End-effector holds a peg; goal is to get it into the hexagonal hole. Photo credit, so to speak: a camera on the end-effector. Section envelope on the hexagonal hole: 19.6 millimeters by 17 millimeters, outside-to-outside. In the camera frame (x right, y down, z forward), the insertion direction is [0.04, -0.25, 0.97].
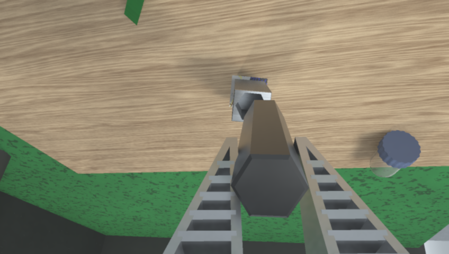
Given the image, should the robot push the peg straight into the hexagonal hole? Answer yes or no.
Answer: No. Swing the peg's rear end 4 degrees to the right, pivoting on its tip. Roll it 6 degrees clockwise, as seen from its rear end. Shift the peg 4.0 mm to the left and 4.0 mm toward the bottom of the picture. Then slide it straight in.
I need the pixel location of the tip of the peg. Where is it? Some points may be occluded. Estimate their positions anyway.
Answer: [264, 116]
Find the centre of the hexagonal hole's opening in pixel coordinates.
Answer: [251, 106]
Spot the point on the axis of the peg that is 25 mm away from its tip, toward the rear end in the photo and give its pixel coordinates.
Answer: [265, 129]
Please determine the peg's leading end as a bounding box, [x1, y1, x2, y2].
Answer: [247, 101, 280, 131]
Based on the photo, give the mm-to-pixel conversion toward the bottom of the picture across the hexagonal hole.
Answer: 1.6
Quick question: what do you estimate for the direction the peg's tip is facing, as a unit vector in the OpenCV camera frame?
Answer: [0.10, -0.24, 0.97]
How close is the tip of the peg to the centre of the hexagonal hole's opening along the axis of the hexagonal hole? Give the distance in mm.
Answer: Unclear when looking along the axis: probably 34 to 55 mm. A look from the side would help.
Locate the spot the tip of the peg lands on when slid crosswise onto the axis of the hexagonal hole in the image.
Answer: [255, 124]
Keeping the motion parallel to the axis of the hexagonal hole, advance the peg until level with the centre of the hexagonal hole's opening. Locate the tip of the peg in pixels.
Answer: [258, 100]
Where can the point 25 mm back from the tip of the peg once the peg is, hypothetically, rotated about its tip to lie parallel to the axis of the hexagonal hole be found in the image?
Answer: [269, 130]
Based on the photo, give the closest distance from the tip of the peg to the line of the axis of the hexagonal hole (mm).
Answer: 5.7
